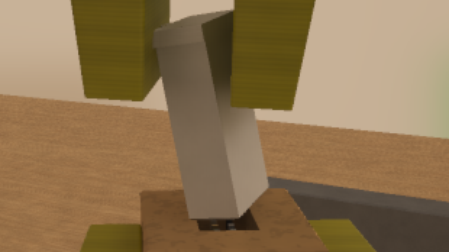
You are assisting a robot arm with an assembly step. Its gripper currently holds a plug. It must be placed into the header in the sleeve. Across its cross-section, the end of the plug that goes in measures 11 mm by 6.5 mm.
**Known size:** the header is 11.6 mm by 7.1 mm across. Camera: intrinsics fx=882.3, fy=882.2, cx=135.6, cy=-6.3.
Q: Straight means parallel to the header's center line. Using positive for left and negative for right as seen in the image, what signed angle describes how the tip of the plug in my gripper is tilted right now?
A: -10°
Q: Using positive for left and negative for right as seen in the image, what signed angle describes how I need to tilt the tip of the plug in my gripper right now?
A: 10°
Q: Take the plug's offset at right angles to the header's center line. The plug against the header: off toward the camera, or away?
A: away
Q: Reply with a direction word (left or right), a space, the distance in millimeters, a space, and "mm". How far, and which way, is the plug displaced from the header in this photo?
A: right 1 mm
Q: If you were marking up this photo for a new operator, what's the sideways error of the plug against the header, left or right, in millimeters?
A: Right, 1 mm
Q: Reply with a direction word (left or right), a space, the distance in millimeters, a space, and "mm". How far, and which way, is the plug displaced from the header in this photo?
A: right 1 mm
